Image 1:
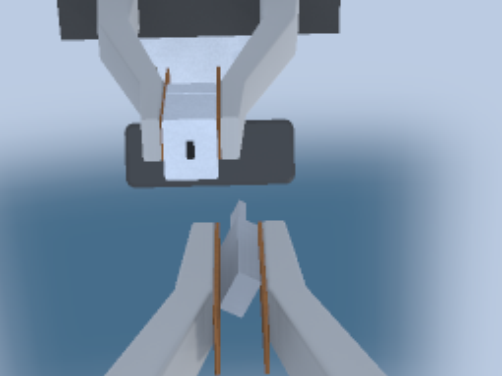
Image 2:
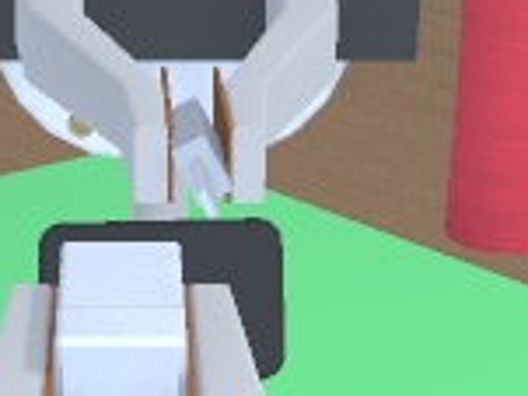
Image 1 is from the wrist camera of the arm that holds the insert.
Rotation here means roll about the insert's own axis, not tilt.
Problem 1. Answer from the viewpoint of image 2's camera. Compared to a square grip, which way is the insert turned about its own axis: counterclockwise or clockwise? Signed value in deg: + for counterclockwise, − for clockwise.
27.8

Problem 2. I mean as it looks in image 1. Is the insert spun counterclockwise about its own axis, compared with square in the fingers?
No
